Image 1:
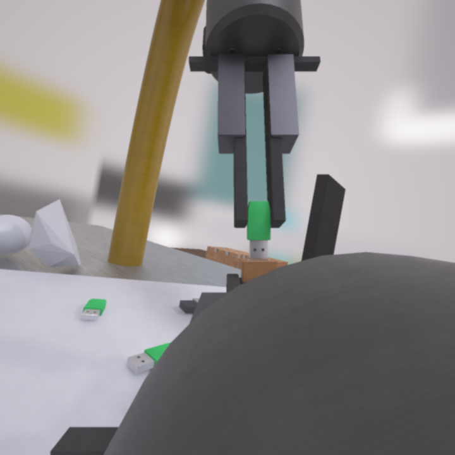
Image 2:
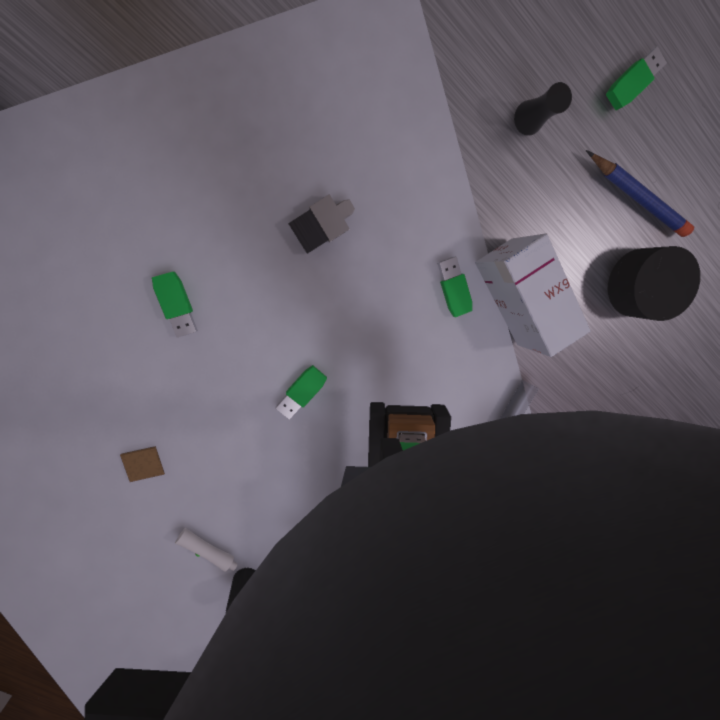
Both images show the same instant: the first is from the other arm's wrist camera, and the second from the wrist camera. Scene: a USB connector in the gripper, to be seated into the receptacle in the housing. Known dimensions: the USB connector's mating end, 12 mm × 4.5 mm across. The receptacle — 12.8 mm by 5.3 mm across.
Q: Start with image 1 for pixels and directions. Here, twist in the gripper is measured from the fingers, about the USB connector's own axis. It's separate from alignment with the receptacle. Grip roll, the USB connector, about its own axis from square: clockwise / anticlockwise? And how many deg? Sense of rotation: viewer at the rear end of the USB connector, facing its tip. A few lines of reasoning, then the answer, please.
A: Across its tip, its midline runs from (249, 258) to (267, 258)
Square in the fingers, that would run from (249, 258) to (267, 258)
So it's rolled about 0°
Answer: 0°
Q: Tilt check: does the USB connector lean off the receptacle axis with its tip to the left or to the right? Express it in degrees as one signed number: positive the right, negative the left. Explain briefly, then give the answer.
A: Tip at (258, 258)
30 mm back along its center line: (258, 212)
If it were straight, that would be at (258, 212)
The difference has a component of 0.0 px to the right
At about 1.53 px/mm, that's 0.0 / 1.53 = 0.0 mm
Its rear end leans asin(0.0 / 30) = 0° that way
Answer: 0
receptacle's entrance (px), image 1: (258, 259)
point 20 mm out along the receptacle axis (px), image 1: (258, 229)
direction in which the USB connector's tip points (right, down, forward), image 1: [0.00, 1.00, -0.02]
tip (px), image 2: (411, 439)
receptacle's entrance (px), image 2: (411, 438)
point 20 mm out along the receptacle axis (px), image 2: (415, 456)
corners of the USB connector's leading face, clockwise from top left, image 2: (399, 434), (424, 435), (423, 443), (399, 442)
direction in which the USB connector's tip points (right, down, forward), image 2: [0.04, -0.20, 0.98]
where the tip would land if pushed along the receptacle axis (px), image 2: (411, 438)
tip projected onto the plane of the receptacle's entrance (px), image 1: (258, 259)
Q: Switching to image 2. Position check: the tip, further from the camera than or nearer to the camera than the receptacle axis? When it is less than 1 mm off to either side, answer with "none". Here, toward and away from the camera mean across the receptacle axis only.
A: none
